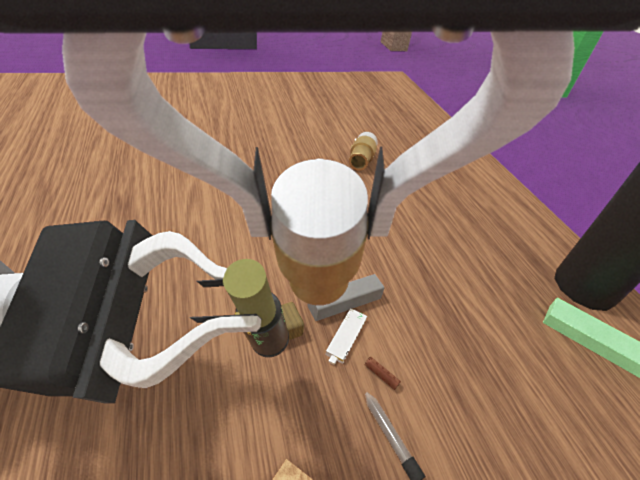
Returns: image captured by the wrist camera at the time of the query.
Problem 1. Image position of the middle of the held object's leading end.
(319, 277)
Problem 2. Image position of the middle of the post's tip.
(244, 277)
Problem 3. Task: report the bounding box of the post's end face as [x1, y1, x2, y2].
[223, 258, 265, 297]
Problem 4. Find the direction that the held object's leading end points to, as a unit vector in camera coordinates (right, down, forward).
[0.00, 0.50, 0.87]
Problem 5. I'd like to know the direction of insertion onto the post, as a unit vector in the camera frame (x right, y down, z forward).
[0.00, 0.49, 0.87]
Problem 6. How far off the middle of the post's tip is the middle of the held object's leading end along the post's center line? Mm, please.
8.4 mm
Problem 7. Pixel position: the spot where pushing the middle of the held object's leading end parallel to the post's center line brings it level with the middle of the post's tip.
(319, 285)
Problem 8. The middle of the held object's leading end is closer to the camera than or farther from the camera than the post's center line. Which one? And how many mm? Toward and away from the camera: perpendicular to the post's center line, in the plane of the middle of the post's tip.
closer, 11.3 mm
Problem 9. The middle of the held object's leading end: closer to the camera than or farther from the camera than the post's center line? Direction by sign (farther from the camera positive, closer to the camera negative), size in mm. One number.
-11.3
